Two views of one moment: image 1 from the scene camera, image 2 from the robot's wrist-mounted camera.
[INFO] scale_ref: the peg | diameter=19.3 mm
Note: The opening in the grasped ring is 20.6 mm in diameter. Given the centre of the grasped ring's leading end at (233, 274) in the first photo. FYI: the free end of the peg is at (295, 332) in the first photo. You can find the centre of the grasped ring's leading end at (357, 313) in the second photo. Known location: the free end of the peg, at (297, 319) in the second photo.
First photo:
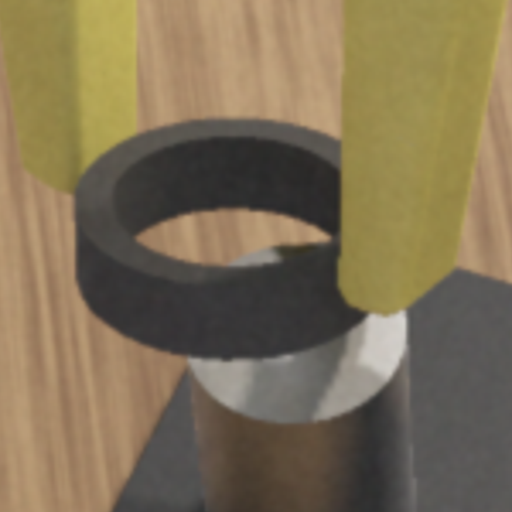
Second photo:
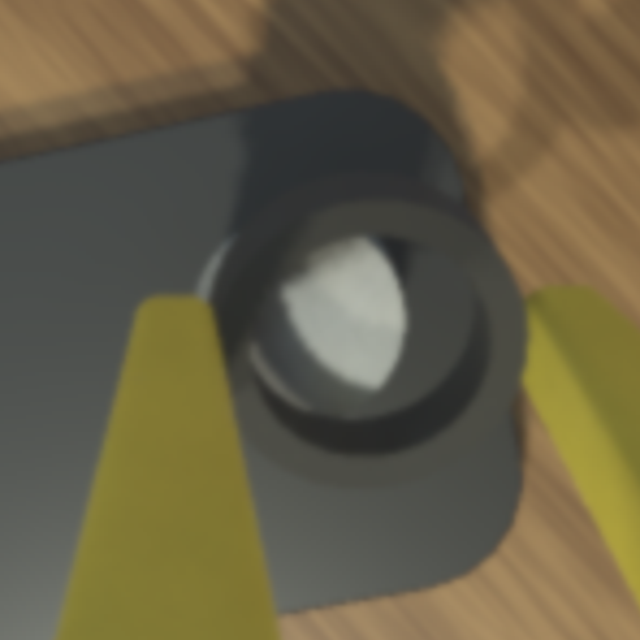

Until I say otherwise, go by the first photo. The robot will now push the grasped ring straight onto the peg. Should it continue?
No. Swing the grasped ring's rear end 4.7 deg left and 19.7 deg toward the camera, pivoting on its leading end. Move the grasped ring 4.9 mm right and 2.7 mm toward the camera. Then slide it straight on.
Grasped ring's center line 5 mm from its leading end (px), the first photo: (233, 225)
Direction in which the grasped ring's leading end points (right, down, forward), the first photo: [-0.05, 0.83, 0.55]
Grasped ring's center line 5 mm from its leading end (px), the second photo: (366, 336)
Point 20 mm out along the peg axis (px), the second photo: (290, 339)
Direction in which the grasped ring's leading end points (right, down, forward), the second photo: [0.00, -0.34, 0.94]
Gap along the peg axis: 5.6 mm
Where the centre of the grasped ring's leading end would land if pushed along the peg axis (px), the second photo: (357, 308)
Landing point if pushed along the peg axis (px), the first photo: (237, 312)
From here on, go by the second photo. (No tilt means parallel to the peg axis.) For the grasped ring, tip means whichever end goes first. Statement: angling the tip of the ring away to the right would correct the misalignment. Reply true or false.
true
